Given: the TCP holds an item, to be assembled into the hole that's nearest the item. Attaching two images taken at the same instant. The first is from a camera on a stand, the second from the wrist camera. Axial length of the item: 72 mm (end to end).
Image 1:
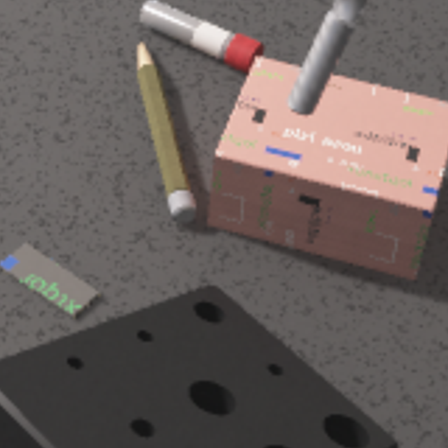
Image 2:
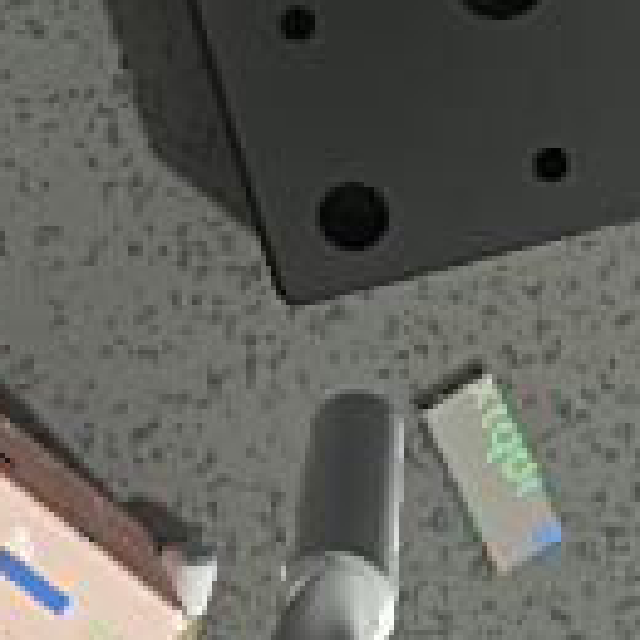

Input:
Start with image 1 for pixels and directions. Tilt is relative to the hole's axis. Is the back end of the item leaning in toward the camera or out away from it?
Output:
away
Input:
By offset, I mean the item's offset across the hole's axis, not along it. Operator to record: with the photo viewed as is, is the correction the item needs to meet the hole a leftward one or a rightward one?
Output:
Leftward
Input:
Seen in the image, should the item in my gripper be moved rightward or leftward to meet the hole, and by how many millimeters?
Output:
Leftward, 1.2 mm
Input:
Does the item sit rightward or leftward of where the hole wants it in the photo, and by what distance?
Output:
Rightward, 1.2 mm
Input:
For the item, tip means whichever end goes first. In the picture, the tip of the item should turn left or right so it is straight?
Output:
right
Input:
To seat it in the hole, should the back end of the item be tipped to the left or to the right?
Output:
left
